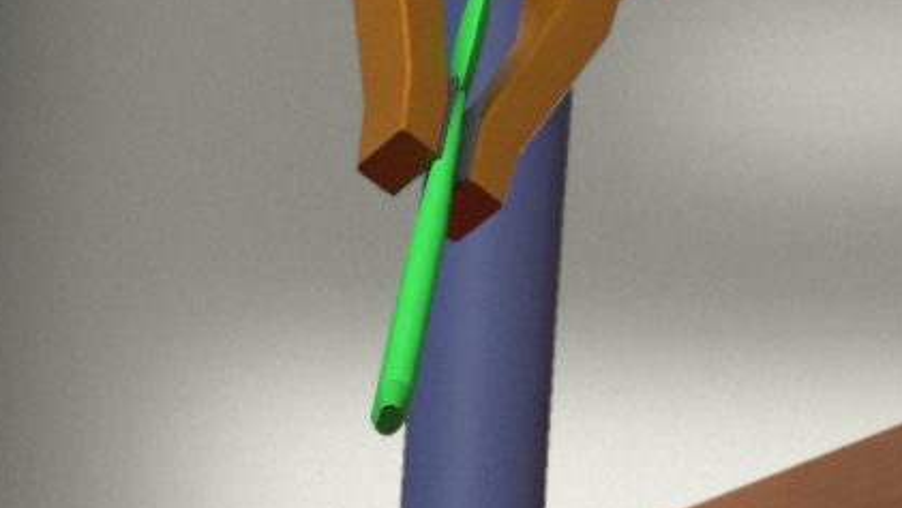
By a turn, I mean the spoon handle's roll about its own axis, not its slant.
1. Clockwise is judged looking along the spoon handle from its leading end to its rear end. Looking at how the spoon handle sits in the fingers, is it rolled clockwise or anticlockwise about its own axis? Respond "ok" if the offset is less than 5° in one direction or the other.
Anticlockwise
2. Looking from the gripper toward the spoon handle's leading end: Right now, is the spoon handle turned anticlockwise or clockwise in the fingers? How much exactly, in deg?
Clockwise, 28°
